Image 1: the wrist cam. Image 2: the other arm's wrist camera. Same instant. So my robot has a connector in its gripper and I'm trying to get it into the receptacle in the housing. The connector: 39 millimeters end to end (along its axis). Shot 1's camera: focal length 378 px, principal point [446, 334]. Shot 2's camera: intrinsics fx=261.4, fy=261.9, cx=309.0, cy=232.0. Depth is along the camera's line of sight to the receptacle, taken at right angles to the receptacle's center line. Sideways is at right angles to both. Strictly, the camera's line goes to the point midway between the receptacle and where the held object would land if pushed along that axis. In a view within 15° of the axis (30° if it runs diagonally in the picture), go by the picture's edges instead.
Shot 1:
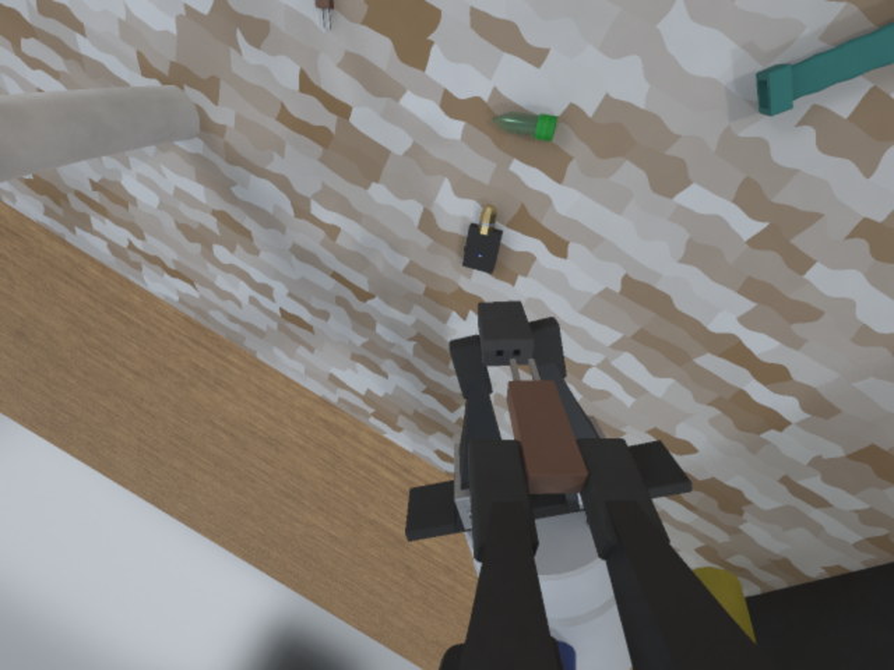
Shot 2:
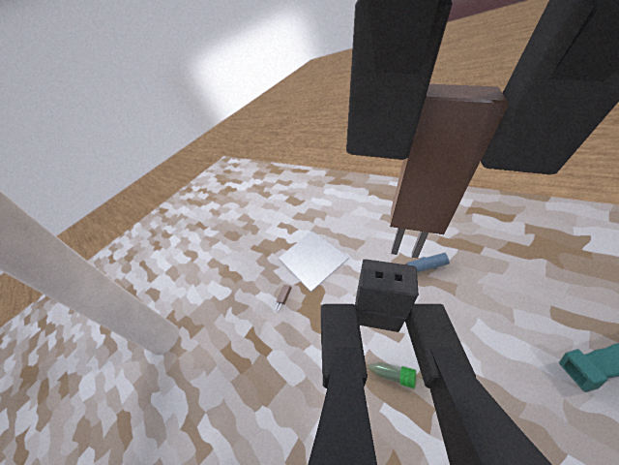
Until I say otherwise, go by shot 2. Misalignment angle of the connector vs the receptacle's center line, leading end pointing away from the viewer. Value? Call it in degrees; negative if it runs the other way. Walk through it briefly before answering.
If it were straight, the connector would be seen about 42° from end-on
It's seen about 42° from end-on
Its tail end leans 42 - 42 = 0°
=> 0
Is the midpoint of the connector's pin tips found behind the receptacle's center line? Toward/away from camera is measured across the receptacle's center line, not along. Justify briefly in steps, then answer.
Shot 2: leading end at [404, 253], receptacle at [389, 275]
Shot 1: leading end at [521, 361], receptacle at [508, 353]
Let g be the gap along the axis, d the offset away from shot 2's camera, and s the offset to the right in shot 2
s ≈ 1.8 mm
In shot 2 it looks 6.5 mm out along the axis: 0.59 g + 0.81 d - 0.02 s = 6.5
In shot 1 it looks 2.8 mm out along the axis: 0.61 g - 0.7 d + 0.37 s = 2.8
Solving: g = 6.9 mm, d = 3.0 mm
=> yes
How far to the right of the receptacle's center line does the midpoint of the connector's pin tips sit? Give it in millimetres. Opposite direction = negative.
1.8
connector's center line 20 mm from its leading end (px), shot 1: [536, 413]
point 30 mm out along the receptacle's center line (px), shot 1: [527, 431]
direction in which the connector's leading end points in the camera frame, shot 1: [-0.01, -0.55, 0.83]
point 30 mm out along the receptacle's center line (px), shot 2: [418, 185]
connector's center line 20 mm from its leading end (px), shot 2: [426, 191]
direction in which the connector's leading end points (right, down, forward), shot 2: [0.04, 0.68, 0.73]
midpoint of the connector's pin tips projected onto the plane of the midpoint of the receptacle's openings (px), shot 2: [398, 269]
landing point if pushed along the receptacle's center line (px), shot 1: [517, 346]
